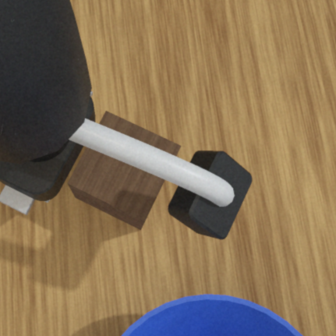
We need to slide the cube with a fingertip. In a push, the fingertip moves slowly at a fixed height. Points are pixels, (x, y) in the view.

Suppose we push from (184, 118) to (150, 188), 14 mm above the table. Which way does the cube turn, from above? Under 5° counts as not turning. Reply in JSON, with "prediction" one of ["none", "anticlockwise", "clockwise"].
{"prediction": "clockwise"}
